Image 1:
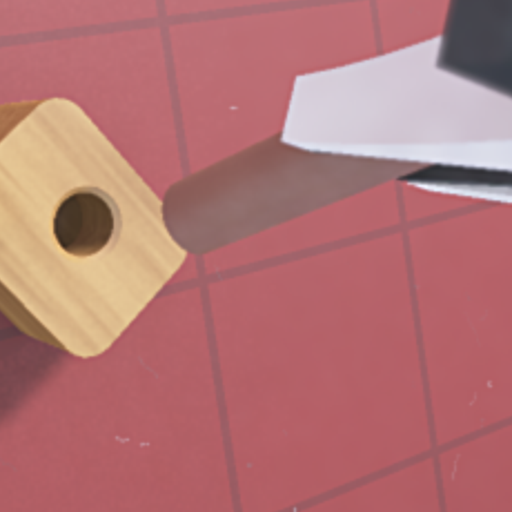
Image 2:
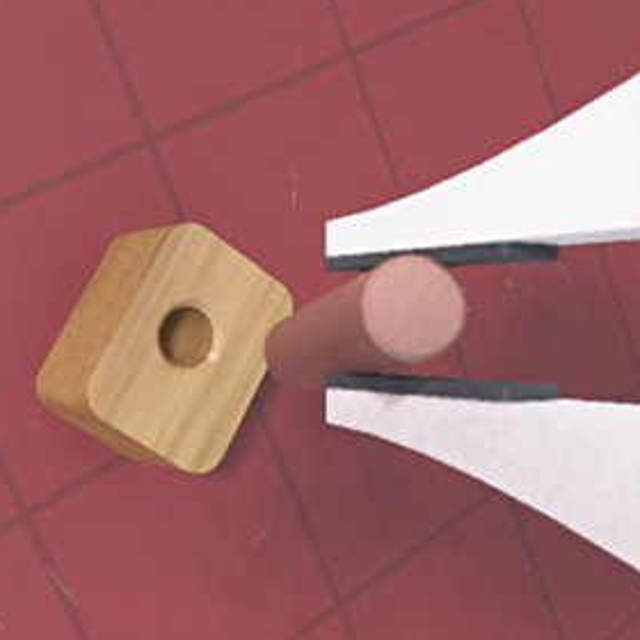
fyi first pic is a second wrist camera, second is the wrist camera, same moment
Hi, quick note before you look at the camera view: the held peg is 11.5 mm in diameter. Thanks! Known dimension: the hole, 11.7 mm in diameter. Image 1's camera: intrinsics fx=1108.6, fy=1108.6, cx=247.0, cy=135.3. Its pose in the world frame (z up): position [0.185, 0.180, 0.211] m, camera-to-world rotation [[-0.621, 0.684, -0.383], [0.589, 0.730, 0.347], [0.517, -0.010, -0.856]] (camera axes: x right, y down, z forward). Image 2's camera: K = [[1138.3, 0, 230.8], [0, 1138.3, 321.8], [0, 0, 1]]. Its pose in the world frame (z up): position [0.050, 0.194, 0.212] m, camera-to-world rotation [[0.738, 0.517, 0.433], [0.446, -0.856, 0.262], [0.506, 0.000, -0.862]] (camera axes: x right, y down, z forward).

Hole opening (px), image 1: (86, 224)
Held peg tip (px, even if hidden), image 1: (190, 217)
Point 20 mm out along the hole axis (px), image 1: (134, 232)
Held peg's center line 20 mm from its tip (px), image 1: (281, 177)
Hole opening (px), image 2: (189, 337)
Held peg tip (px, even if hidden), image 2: (299, 352)
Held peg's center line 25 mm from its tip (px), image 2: (341, 336)
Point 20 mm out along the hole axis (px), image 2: (245, 338)
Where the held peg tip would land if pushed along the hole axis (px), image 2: (175, 347)
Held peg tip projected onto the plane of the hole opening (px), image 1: (81, 205)
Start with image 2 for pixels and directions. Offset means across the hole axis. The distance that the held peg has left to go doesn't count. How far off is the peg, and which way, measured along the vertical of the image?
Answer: 2 mm toward the bottom
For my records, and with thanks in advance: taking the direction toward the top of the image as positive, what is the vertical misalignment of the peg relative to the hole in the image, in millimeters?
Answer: -2 mm
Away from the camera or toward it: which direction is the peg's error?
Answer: Toward the camera.
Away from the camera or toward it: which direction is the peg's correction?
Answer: Away from the camera.
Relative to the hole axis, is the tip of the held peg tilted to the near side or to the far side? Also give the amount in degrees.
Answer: Far side, 21.1°
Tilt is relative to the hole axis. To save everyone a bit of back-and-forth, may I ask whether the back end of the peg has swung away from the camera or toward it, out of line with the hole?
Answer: Toward
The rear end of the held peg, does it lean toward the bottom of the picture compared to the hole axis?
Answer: No
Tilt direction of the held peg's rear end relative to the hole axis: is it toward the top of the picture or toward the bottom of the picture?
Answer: Up
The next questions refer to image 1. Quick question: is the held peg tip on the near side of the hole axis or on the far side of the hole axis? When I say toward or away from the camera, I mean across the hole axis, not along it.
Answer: Near side
